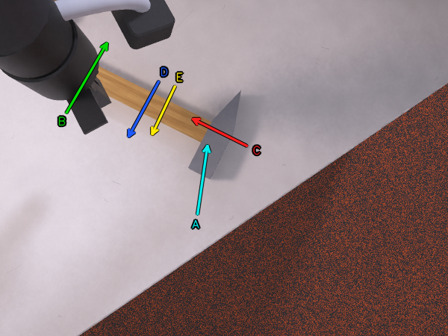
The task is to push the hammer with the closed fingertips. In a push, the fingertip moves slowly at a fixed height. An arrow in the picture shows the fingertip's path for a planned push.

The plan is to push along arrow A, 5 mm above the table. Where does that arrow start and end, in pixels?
From (197, 214) to (207, 145)

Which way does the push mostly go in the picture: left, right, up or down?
up

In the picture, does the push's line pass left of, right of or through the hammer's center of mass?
Through it

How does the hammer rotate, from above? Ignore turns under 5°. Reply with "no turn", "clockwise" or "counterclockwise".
no turn
